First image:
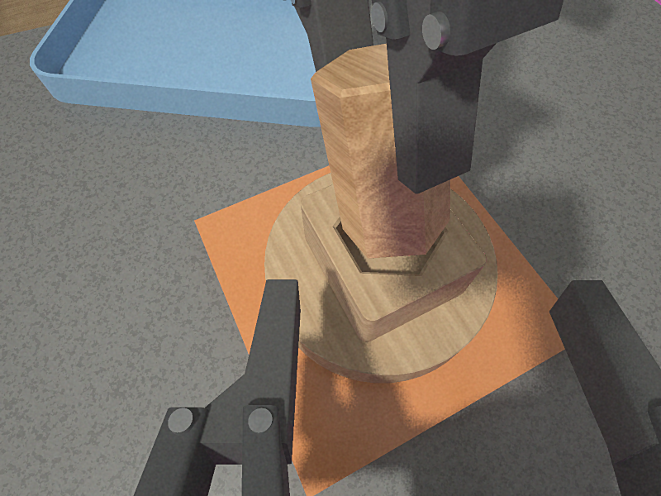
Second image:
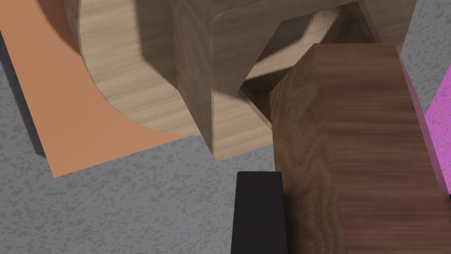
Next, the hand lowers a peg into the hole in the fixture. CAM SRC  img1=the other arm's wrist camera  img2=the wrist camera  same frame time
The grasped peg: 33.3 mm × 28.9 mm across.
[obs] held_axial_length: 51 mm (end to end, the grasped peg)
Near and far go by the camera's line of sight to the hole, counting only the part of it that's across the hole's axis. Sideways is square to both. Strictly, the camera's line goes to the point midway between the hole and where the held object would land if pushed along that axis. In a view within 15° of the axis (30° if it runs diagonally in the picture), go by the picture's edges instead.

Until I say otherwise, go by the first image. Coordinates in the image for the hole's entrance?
(390, 228)

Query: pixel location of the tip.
(395, 227)

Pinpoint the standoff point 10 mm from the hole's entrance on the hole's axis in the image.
(394, 212)

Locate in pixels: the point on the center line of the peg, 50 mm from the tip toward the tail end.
(378, 64)

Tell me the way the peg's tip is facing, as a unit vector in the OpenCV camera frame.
[0.18, 0.73, 0.66]

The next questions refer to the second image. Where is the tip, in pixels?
(342, 89)

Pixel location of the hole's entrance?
(313, 69)

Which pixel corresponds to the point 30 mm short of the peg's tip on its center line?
(364, 199)

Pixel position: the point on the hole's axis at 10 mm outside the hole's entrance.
(335, 98)

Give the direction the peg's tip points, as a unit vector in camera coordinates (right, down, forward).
[0.00, -0.74, 0.67]

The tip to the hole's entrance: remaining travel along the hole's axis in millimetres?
7.3 mm

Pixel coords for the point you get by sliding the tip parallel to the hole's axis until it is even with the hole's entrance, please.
(326, 69)

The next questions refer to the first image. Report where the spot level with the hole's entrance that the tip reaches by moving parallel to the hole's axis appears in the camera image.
(392, 238)

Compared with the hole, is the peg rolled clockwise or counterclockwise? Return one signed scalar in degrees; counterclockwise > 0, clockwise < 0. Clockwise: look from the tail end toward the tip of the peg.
0

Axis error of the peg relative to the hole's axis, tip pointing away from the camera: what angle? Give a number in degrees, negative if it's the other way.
-17

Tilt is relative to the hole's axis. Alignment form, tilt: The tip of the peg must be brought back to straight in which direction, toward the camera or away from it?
The tip must be brought back 17° away from the camera.

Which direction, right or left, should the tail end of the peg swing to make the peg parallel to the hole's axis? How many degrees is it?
right, 15 deg

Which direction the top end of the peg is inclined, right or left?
It is inclined to the left.

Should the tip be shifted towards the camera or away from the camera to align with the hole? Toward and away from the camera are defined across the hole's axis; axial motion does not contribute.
away

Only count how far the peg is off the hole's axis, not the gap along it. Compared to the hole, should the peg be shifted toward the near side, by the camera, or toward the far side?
Toward the far side, 3.5 mm.
